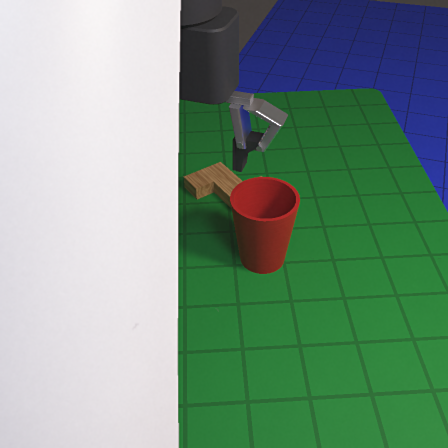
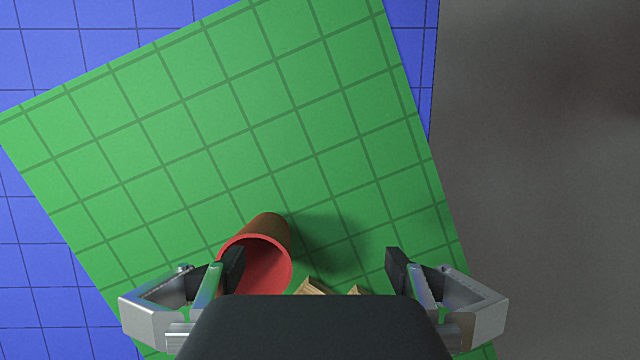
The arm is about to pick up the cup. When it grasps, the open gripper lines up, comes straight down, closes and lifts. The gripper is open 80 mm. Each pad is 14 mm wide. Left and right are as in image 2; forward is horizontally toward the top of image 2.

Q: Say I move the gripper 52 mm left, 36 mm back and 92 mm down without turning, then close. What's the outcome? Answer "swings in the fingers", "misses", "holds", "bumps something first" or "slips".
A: holds

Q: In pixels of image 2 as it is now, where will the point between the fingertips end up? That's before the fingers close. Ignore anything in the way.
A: (260, 243)
